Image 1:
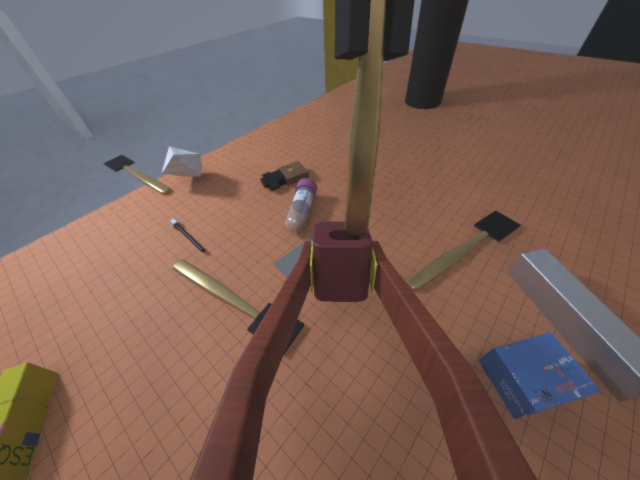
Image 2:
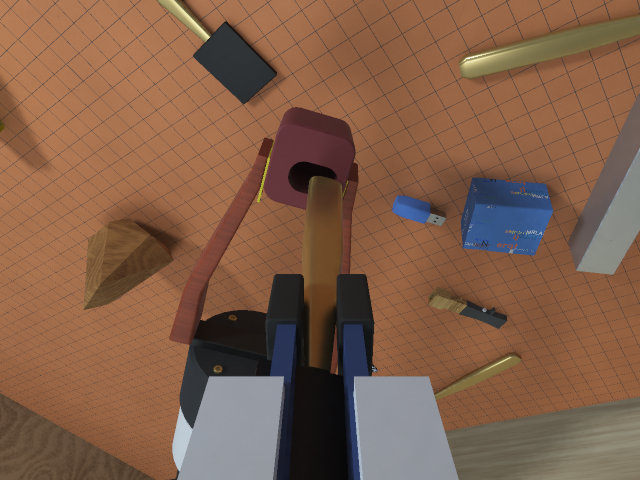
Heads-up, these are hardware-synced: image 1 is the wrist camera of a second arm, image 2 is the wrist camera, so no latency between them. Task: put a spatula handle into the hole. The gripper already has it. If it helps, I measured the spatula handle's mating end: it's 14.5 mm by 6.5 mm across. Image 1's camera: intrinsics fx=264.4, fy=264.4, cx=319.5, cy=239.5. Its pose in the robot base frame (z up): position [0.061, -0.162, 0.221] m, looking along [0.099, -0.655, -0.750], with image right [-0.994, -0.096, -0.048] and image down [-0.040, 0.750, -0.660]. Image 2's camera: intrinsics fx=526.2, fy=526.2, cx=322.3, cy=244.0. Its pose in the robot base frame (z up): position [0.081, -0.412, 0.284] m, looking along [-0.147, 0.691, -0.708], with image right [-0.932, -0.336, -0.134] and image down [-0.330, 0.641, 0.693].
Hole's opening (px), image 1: [346, 234]
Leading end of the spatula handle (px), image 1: [355, 233]
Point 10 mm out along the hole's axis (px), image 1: [347, 219]
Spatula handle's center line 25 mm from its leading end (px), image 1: [359, 195]
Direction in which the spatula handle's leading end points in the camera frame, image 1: [0.00, 0.83, 0.56]
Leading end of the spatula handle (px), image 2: [325, 181]
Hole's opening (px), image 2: [313, 179]
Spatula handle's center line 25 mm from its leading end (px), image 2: [324, 207]
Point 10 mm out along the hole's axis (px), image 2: [312, 186]
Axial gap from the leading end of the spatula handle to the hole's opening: 0.4 mm
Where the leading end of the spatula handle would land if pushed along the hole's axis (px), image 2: [325, 181]
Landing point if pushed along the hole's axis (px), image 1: [355, 234]
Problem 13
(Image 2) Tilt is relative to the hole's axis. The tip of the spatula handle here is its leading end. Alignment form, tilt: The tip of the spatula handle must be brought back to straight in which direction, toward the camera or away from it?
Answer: The tip must be brought back 7° away from the camera.
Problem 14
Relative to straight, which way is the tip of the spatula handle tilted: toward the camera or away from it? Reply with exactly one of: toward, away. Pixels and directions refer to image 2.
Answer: toward
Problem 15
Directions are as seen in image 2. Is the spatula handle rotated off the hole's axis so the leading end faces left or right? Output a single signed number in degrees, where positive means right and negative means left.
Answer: 1
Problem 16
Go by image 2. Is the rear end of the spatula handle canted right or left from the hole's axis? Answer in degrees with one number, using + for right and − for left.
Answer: -1
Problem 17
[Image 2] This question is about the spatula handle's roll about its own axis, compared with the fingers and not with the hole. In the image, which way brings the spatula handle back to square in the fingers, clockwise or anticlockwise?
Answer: anticlockwise
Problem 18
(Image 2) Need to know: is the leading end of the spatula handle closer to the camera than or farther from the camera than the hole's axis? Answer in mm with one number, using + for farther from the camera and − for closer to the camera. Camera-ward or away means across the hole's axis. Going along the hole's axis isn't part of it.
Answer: 0.5
